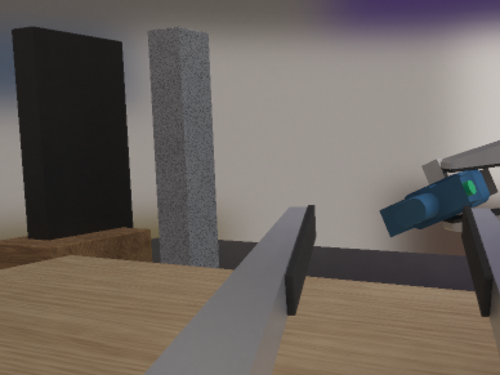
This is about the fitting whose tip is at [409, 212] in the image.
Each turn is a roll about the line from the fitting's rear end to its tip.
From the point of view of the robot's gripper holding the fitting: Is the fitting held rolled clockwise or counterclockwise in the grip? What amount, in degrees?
Clockwise, 23°

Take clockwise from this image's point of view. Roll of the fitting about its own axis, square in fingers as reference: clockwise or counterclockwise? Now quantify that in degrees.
Counterclockwise, 23°
